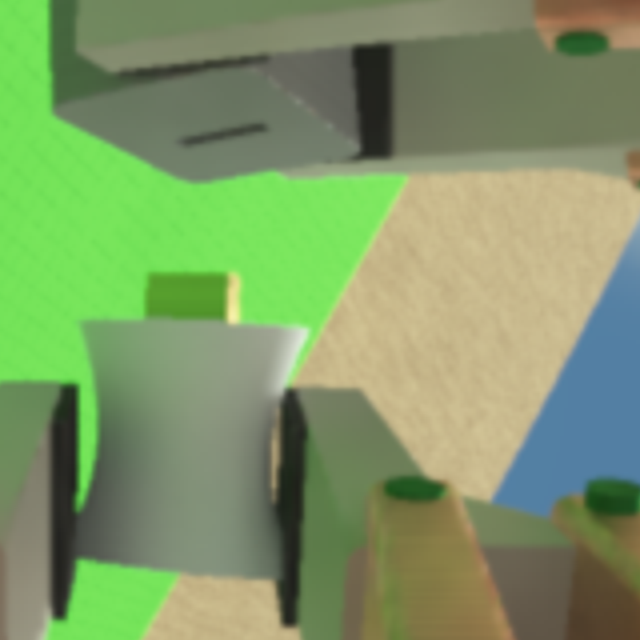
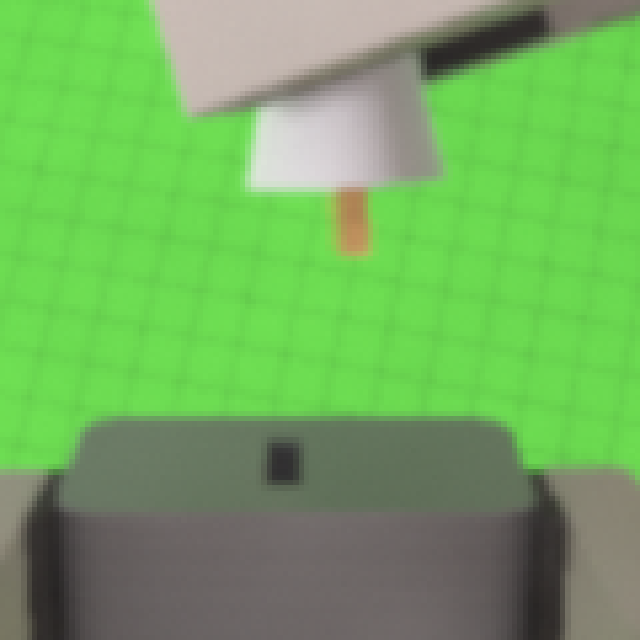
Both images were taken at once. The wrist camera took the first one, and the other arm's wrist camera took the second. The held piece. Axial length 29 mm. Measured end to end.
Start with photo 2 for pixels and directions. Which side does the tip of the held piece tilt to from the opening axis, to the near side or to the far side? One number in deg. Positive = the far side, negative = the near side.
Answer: -9

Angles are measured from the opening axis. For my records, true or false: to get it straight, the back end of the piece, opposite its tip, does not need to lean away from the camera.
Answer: True

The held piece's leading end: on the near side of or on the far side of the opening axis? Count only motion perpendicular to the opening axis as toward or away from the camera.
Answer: far side

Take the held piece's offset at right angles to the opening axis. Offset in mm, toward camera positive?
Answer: -2 mm

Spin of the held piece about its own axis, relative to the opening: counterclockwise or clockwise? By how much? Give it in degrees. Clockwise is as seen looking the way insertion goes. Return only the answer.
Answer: 4° counterclockwise

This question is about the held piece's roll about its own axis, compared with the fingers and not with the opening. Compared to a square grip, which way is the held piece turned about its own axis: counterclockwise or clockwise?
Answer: counterclockwise

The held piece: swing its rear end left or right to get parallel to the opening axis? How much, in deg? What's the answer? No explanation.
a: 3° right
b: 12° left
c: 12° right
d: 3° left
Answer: a

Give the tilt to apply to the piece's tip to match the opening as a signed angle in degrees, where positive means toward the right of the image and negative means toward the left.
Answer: -3°
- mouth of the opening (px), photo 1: (221, 135)
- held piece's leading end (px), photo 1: (192, 273)
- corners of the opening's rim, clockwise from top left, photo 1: (172, 140), (261, 122), (271, 129), (183, 146)
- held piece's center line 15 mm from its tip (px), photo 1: (183, 421)
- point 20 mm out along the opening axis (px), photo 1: (232, 319)
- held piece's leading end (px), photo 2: (350, 252)
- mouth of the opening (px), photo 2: (283, 461)
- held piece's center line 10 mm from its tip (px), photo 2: (342, 117)
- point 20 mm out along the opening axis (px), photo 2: (282, 200)
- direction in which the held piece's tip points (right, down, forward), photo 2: [0.06, 0.98, 0.19]
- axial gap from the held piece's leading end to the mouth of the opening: 16 mm
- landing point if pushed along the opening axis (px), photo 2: (349, 453)
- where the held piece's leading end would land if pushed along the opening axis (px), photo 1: (184, 125)
